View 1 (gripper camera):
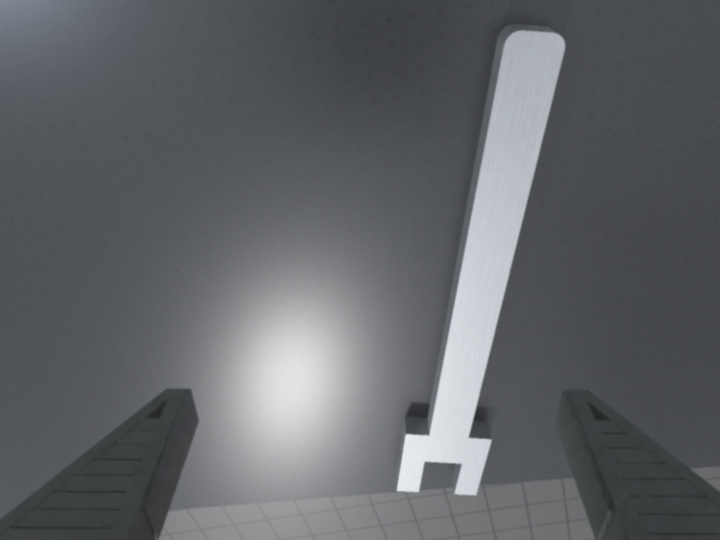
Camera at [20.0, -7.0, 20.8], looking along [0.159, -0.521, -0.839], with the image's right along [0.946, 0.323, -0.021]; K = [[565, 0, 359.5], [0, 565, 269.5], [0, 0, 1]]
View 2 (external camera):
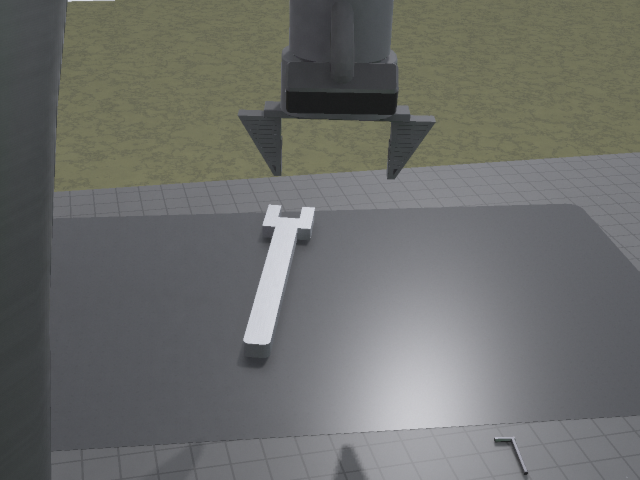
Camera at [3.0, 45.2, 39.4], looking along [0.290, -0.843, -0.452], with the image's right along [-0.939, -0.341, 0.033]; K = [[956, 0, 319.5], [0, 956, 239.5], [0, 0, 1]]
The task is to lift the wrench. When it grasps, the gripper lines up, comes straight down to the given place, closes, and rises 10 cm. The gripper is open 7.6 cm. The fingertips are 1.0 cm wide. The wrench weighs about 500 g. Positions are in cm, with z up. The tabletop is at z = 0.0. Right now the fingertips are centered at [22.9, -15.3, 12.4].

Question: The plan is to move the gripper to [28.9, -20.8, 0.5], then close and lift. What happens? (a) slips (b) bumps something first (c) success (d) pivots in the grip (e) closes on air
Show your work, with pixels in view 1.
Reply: Open fingertips: [373, 322] and [541, 322]
Their height above the table: 0.5 cm
Way in: clear.
The fingers overlap it by 0.7 cm from their tips.
Width at the pads: 2.0 cm
Once gripped, the pads press on it head-on.
Weight: about 500 g
Center of mass: [467, 334], 0.6 cm horizontally from the middle of where it's gripped
The pads can hold that.
Answer: c

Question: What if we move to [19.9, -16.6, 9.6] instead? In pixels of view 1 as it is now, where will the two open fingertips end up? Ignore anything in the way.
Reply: [97, 327] and [395, 327]

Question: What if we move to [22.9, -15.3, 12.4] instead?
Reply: [195, 405] and [557, 406]

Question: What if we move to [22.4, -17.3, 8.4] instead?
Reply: [203, 341] and [469, 341]

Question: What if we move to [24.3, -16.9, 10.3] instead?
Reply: [257, 397] and [552, 398]

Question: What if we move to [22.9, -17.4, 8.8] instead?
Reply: [217, 357] and [486, 357]

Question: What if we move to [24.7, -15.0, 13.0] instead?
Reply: [277, 435] and [653, 437]
